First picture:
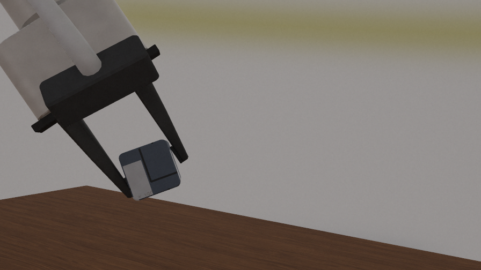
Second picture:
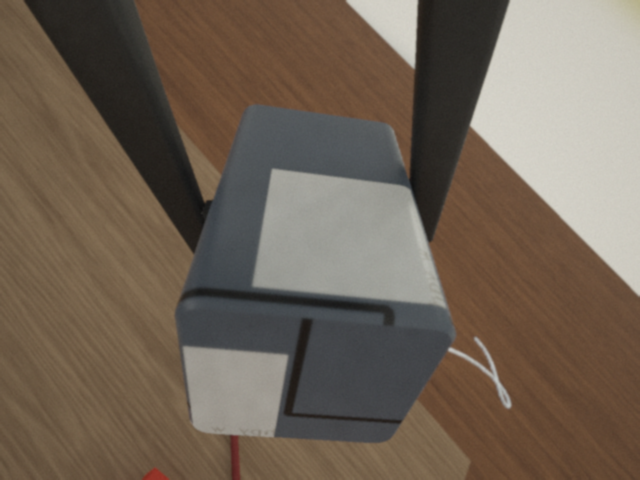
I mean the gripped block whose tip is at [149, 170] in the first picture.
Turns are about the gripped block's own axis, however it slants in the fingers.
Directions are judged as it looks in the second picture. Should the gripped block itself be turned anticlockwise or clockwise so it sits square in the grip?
anticlockwise
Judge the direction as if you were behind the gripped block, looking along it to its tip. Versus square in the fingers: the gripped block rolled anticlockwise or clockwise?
anticlockwise
